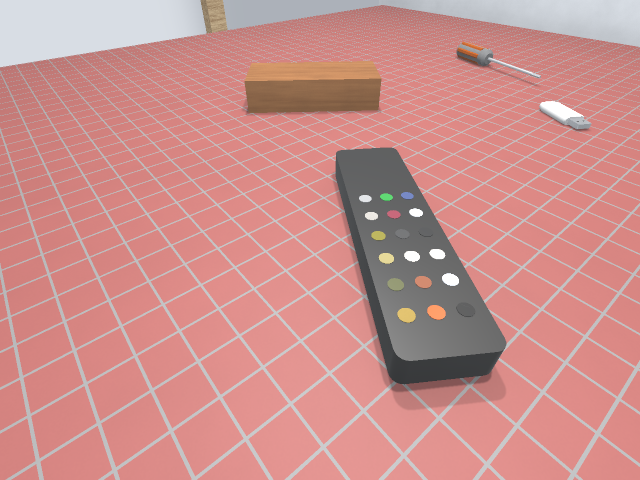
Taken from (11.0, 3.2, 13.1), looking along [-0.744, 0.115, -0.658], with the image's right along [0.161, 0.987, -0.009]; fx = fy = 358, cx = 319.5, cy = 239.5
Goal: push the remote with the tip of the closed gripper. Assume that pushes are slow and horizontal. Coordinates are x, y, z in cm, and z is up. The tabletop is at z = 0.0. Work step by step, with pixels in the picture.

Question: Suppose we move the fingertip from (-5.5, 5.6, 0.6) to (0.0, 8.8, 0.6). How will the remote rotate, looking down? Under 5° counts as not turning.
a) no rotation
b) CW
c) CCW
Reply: Center of mass: (393, 231)
Path: (317, 213) to (401, 274)
Looking along the push, its line passes 1.9 cm right of the center of mass.
Pushing on the right turns it counterclockwise.
Answer: c
